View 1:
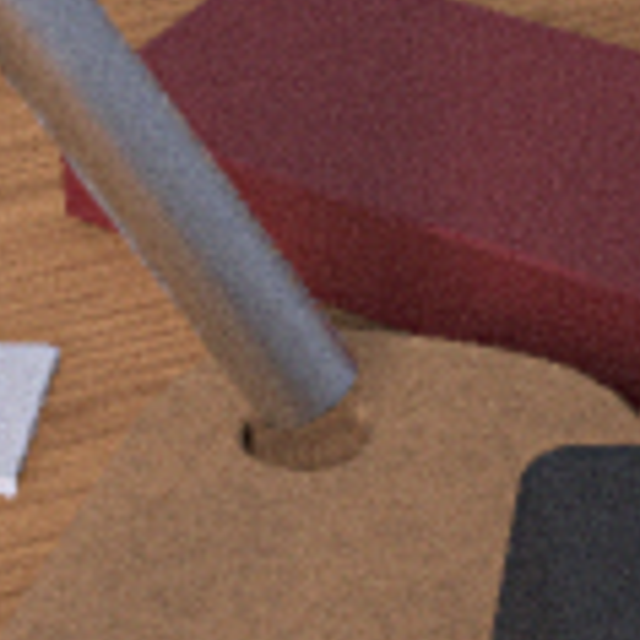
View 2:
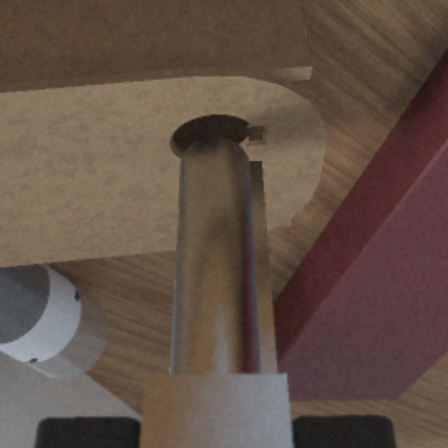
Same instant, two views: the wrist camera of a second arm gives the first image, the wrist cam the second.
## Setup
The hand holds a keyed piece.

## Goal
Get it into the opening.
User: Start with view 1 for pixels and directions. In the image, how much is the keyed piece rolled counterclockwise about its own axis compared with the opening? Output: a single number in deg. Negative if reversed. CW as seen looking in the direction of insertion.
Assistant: -1
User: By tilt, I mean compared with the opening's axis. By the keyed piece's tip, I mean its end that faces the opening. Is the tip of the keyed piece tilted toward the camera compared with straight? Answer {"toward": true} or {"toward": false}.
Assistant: {"toward": true}
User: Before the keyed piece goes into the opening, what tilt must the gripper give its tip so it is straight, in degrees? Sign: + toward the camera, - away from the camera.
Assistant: -5°
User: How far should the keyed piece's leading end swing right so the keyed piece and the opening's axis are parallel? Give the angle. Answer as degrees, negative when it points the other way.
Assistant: -30
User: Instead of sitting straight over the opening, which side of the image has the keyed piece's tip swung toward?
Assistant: Right
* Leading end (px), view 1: (311, 395)
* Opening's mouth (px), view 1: (305, 429)
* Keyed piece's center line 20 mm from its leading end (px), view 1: (196, 237)
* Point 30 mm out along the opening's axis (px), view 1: (294, 160)
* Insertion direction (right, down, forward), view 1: [0.08, 0.83, 0.55]
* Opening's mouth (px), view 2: (212, 139)
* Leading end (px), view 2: (215, 167)
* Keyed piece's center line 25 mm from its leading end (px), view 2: (215, 256)
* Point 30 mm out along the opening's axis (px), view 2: (237, 318)
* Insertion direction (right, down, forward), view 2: [-0.13, -0.92, 0.37]
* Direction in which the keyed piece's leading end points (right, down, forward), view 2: [-0.04, -0.61, 0.79]
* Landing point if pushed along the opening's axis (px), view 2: (211, 143)
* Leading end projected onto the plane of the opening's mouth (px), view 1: (313, 431)
